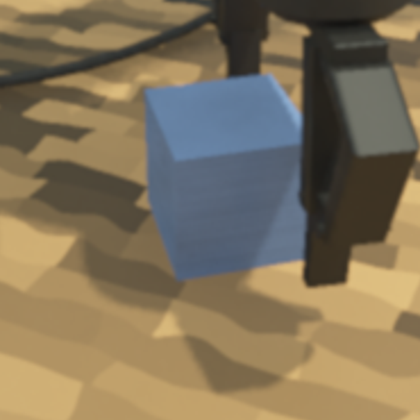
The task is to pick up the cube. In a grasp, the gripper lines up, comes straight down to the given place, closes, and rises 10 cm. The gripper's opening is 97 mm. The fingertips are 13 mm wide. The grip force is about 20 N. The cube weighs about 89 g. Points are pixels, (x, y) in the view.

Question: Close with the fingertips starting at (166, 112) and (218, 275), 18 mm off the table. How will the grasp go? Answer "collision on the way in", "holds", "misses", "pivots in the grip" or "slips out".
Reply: holds
